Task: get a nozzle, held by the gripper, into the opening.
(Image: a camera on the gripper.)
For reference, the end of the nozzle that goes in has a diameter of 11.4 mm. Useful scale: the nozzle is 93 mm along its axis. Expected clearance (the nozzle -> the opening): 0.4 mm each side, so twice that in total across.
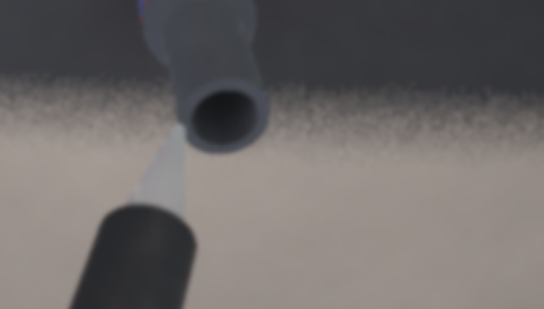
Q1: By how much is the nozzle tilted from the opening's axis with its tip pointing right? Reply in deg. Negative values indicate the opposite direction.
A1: 15
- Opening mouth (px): [224, 118]
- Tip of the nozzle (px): [178, 129]
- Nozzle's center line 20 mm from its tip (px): [157, 205]
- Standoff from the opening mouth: 1.6 mm
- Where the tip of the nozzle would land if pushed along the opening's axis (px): [177, 123]
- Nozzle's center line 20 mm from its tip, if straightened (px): [191, 206]
